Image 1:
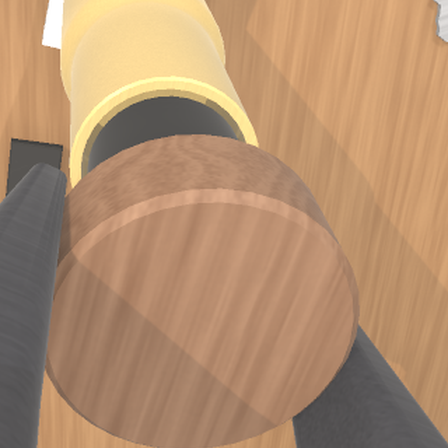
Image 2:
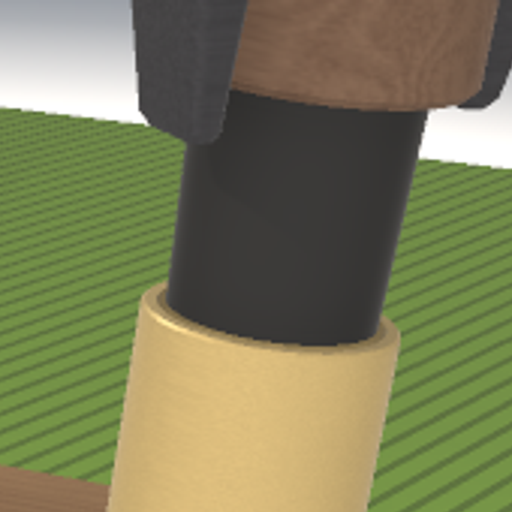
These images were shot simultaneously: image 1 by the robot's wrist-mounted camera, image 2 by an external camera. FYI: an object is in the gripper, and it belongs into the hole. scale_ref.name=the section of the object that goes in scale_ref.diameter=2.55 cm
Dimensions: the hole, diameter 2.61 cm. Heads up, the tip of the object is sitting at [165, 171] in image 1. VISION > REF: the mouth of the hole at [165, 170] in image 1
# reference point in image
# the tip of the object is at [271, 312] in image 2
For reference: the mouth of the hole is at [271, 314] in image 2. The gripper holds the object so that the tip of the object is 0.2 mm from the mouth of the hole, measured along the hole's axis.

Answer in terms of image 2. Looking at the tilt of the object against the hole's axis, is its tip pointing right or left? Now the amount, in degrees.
0°
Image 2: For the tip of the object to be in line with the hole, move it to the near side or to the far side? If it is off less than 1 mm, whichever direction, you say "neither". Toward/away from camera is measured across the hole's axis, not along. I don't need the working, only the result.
neither
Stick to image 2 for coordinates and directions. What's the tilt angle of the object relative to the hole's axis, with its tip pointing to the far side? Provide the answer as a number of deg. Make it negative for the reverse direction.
0
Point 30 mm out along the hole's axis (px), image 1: [188, 276]
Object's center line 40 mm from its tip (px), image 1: [198, 325]
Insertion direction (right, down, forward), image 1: [-0.08, -0.55, 0.83]
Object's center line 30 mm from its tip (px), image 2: [319, 43]
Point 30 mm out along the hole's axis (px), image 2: [319, 45]
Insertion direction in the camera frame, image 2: [-0.10, 0.89, 0.45]
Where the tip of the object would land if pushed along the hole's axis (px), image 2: [271, 314]
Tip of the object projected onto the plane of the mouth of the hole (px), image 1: [165, 170]
